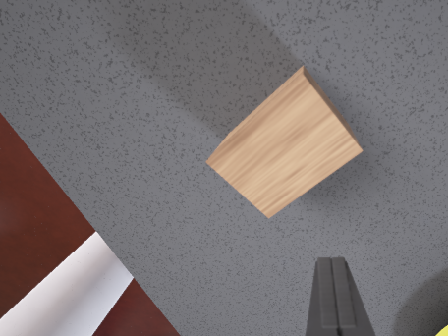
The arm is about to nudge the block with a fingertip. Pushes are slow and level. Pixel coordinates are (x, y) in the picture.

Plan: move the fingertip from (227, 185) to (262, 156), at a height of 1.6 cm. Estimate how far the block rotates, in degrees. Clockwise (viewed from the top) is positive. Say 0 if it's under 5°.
0

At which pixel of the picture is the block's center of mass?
(286, 141)

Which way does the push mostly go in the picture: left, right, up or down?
right
